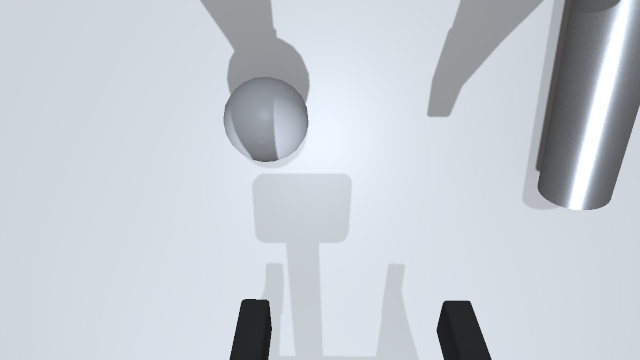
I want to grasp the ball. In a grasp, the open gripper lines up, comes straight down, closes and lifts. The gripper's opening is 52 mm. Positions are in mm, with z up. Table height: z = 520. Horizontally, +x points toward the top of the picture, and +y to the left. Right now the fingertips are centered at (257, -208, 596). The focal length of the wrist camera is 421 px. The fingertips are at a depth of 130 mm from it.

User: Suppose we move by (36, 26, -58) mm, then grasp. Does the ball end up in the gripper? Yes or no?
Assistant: Yes
